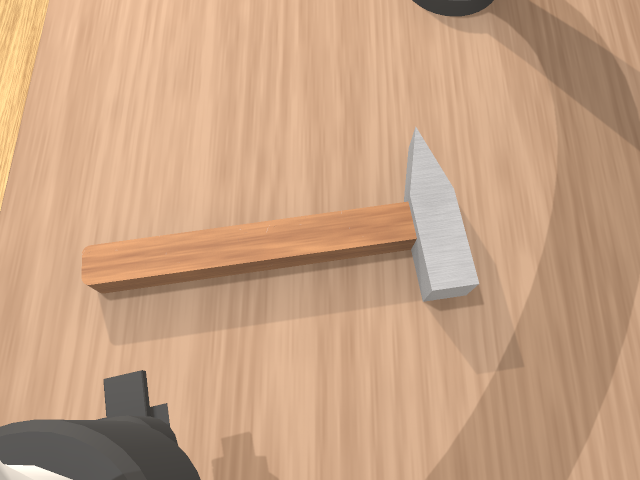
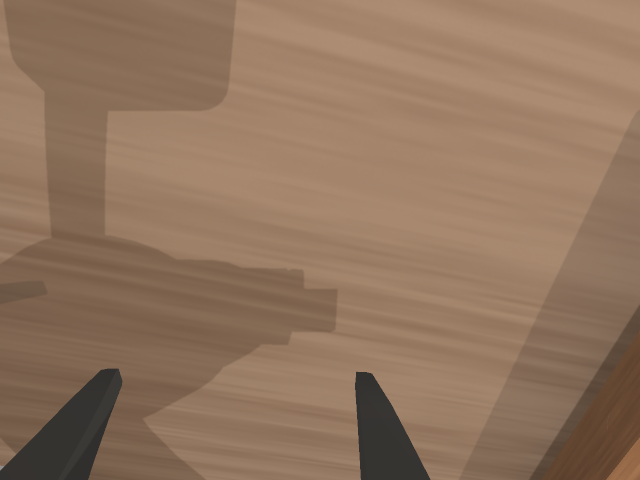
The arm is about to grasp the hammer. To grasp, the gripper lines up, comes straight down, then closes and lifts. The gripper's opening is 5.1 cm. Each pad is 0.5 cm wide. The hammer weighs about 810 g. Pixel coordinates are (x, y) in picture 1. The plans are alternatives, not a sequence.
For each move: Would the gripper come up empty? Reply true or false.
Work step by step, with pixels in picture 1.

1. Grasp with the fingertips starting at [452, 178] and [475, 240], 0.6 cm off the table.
Way in: clear.
Between the pads: nothing. They close 0.9 cm to the side of it.
Answer: true

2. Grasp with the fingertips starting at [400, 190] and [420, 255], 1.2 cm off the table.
Way in: a finger hits the hammer at [429, 248].
Answer: true
